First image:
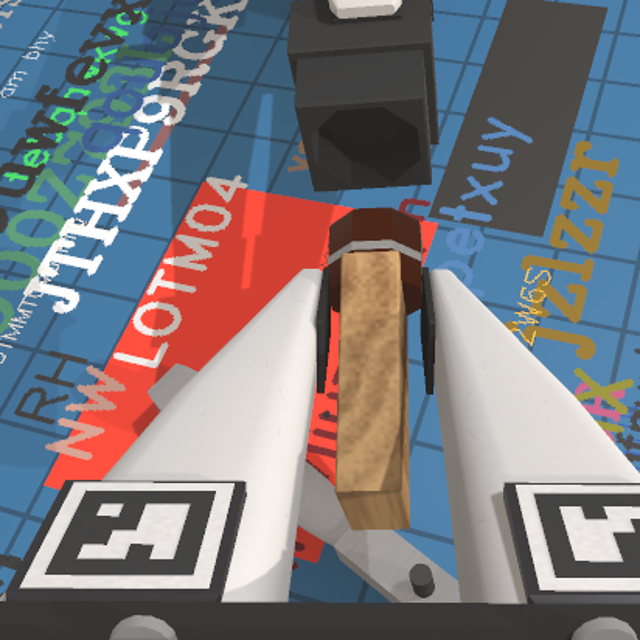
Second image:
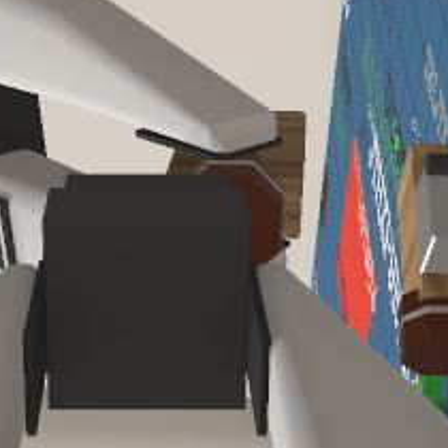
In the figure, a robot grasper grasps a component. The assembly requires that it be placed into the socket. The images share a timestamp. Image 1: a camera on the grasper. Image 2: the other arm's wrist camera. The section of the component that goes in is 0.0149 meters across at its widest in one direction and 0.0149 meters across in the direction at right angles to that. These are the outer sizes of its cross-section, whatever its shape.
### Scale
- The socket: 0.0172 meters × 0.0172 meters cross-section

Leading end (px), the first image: (376, 231)
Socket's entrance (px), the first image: (366, 148)
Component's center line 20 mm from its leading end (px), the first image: (375, 339)
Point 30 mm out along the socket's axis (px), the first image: (364, 298)
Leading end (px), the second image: (227, 230)
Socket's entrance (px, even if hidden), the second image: (146, 247)
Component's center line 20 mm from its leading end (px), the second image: (236, 185)
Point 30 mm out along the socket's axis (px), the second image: (146, 180)
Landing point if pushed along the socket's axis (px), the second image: (230, 251)
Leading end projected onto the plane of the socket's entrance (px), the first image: (376, 193)
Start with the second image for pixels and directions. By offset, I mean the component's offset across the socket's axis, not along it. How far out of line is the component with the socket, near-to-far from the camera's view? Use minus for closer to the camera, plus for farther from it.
+1.6 mm
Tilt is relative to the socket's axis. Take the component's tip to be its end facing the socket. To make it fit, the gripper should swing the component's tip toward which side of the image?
Right
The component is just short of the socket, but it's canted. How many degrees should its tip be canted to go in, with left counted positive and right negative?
-7°
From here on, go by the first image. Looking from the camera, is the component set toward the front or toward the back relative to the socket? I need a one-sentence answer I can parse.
It is set toward the back.
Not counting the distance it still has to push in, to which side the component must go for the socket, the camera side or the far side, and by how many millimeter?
To the camera side, 10.9 mm.
